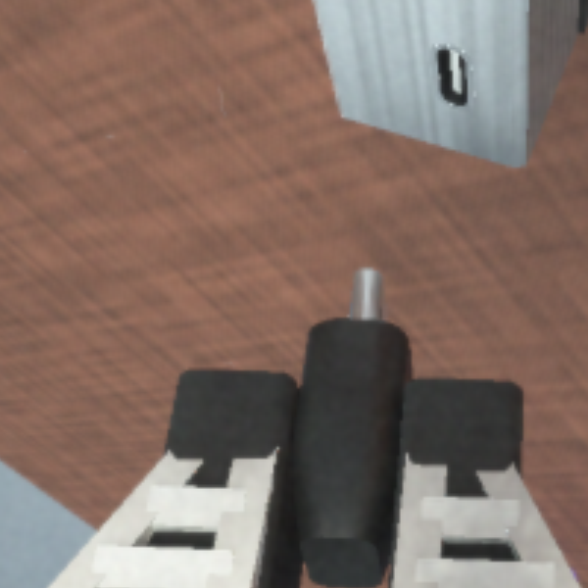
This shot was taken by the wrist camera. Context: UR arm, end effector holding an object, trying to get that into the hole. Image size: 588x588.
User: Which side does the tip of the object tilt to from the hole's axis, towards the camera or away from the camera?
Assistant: away
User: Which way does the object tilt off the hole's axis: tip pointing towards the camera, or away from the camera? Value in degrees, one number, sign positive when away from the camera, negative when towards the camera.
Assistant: 14
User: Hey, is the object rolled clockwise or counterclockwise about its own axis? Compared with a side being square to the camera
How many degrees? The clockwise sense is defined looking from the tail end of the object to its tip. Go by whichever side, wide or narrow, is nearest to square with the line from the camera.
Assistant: counterclockwise, 8°
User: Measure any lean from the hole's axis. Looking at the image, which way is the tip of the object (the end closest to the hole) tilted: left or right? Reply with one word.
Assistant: left
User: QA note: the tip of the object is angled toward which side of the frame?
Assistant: Left
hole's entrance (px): [452, 77]
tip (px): [371, 294]
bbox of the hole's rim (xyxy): [436, 48, 468, 105]
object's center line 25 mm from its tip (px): [342, 563]
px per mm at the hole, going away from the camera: 5.8
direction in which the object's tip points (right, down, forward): [0.04, -0.86, 0.51]
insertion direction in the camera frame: [0.33, -0.88, 0.34]
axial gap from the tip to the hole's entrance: 23 mm
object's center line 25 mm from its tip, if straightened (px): [257, 563]
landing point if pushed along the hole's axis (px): [461, 80]
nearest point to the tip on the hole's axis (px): [361, 291]
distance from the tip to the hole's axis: 1 mm
